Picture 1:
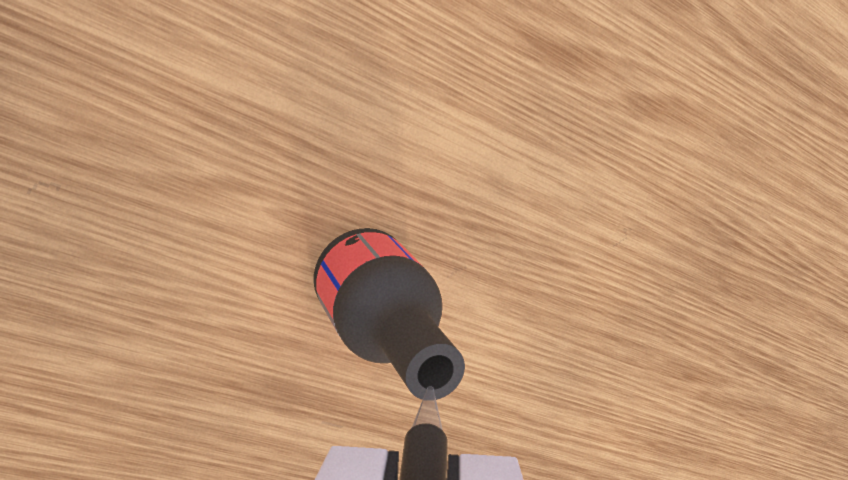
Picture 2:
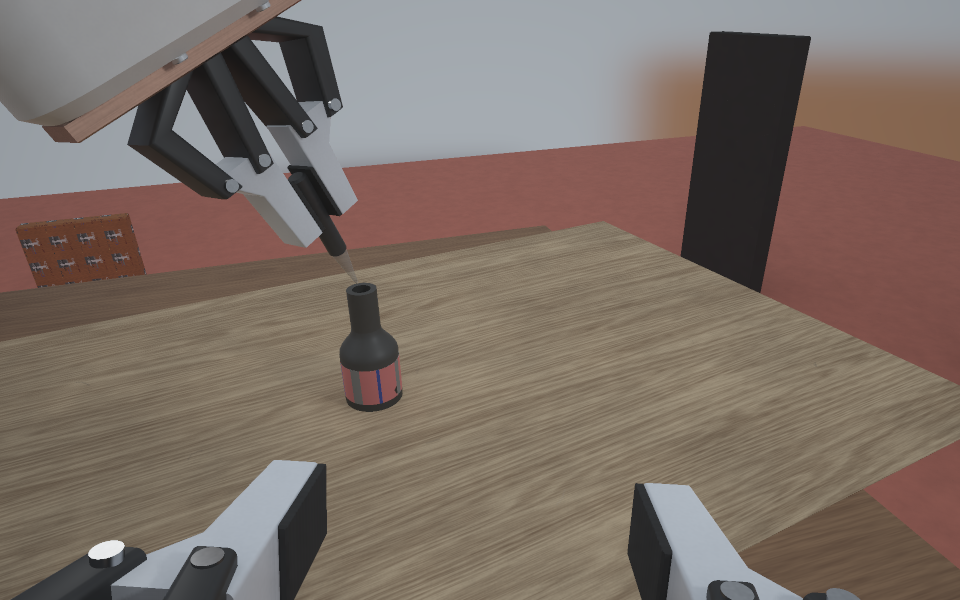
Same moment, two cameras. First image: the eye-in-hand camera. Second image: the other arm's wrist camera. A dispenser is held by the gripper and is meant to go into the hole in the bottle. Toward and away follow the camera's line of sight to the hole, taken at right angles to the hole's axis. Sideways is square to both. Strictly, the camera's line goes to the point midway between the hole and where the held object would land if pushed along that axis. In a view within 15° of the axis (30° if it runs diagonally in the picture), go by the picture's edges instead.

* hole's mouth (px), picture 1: (435, 372)
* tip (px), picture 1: (430, 388)
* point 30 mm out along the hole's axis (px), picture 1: (495, 451)
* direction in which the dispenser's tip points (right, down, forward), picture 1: [0.04, -0.33, 0.94]
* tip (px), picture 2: (356, 282)
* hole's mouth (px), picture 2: (361, 288)
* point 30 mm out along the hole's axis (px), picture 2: (353, 225)
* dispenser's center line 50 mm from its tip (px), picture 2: (303, 191)
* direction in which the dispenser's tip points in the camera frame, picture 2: [0.27, 0.68, 0.68]
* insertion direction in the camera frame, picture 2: [0.02, 0.89, 0.45]
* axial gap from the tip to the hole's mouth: 4.6 mm
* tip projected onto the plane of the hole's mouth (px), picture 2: (357, 291)
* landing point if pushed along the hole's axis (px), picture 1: (422, 378)

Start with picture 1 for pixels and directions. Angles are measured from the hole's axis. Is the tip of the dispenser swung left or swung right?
It's swung right.

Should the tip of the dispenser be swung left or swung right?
It should be swung left.

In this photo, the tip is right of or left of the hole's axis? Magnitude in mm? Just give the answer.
left, 2.9 mm

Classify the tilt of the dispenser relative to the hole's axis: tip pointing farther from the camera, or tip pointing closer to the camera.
farther

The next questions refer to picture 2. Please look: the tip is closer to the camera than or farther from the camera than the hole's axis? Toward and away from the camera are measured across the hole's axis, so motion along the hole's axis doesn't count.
closer

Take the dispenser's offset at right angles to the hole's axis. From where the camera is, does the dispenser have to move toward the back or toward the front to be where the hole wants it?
back
